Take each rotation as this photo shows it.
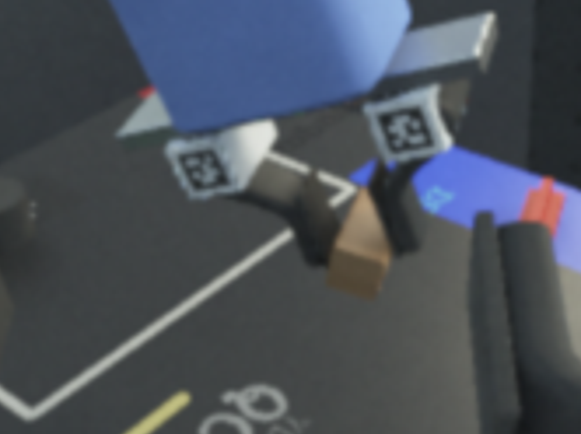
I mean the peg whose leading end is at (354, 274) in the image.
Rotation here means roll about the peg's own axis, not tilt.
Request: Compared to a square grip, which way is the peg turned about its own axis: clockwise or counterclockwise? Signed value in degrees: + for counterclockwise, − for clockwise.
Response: -32
